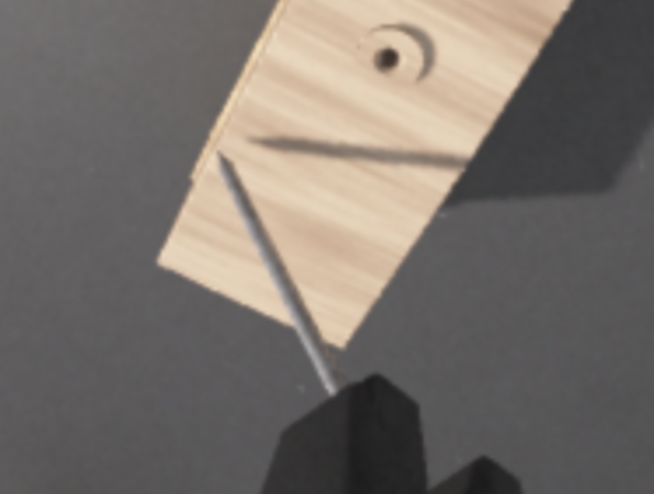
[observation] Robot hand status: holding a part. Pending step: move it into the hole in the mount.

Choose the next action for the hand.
Swing the part's tail end 34 degrees left and 7 degrees towards the camera, pivoting on its tip. Move the part 17 mm right and 19 mm towards the camera. Then slide it straight in.
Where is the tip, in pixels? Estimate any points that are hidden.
(218,151)
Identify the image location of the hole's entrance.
(389,60)
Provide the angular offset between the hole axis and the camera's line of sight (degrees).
25 degrees
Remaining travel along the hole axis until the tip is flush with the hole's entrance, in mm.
1 mm
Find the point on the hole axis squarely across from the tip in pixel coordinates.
(388,64)
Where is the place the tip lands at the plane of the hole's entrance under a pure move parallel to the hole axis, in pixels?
(220,146)
